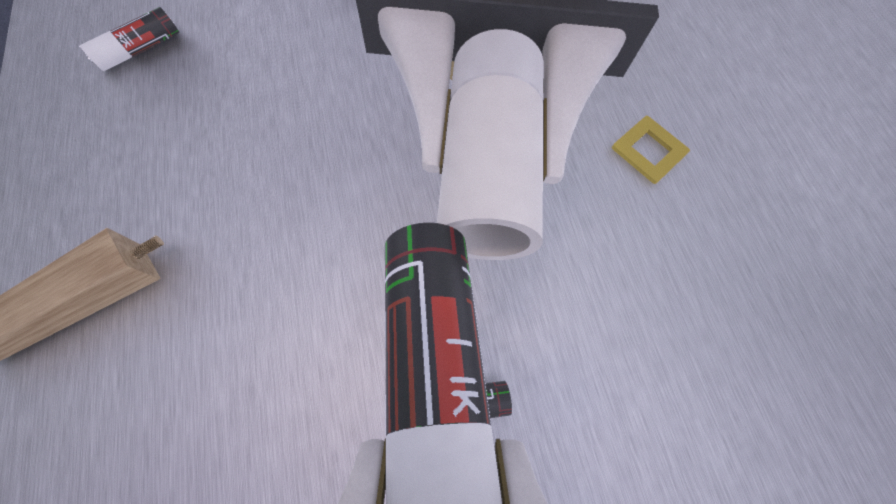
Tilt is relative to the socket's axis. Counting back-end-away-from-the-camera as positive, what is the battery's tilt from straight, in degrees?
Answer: -11 degrees
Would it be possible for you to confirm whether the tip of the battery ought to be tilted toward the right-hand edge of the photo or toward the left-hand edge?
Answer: It ought to be tilted toward the right-hand edge.
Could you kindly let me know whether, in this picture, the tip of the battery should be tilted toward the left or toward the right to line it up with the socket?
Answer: The tip should be tilted toward the right.
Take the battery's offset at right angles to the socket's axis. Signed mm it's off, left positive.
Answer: 16.2 mm
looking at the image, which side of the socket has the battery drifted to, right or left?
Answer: left
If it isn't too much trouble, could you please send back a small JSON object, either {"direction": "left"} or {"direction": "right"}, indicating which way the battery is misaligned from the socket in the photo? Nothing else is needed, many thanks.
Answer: {"direction": "left"}
